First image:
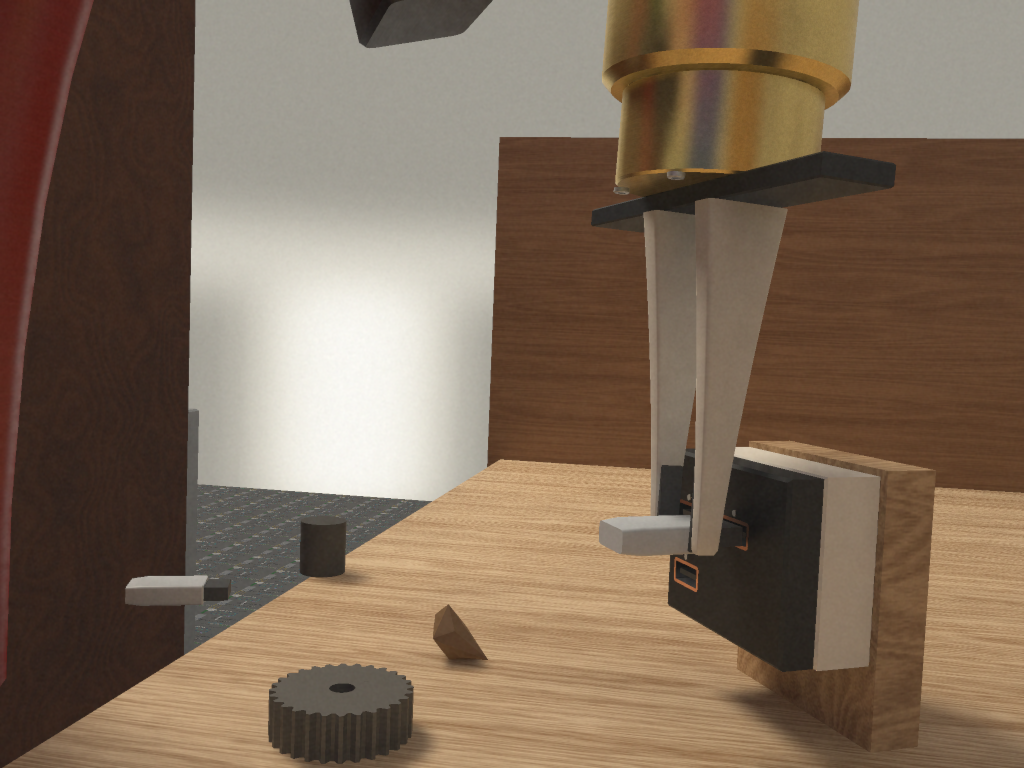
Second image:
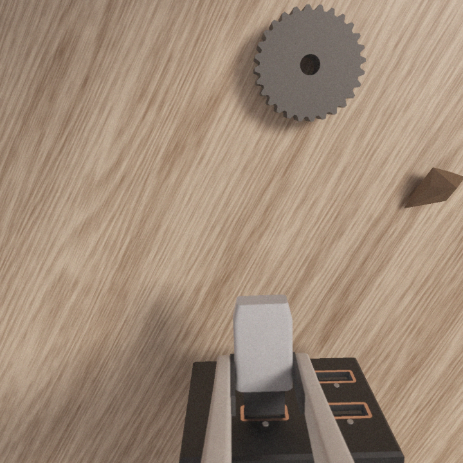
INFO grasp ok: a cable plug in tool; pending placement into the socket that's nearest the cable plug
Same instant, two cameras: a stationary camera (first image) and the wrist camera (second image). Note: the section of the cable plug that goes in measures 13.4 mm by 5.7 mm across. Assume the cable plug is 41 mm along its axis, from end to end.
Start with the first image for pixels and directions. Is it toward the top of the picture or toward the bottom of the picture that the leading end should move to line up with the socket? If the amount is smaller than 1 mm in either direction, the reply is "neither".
neither
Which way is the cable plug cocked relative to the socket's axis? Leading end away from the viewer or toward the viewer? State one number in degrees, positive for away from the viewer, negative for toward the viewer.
0
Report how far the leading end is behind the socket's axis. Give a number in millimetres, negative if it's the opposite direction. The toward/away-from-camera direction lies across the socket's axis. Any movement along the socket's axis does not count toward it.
0
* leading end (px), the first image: (730, 532)
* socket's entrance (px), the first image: (733, 532)
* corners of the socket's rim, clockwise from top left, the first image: (722, 517), (746, 526), (745, 547), (721, 537)
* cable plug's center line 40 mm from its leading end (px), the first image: (612, 536)
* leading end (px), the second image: (264, 409)
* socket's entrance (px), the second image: (264, 412)
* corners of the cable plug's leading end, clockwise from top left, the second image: (244, 405), (283, 403), (284, 414), (244, 416)
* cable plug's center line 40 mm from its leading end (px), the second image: (261, 301)
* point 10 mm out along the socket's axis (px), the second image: (263, 387)
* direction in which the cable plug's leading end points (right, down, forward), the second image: [0.04, 0.96, 0.26]
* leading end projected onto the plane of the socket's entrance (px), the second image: (264, 412)
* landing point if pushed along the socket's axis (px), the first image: (733, 531)
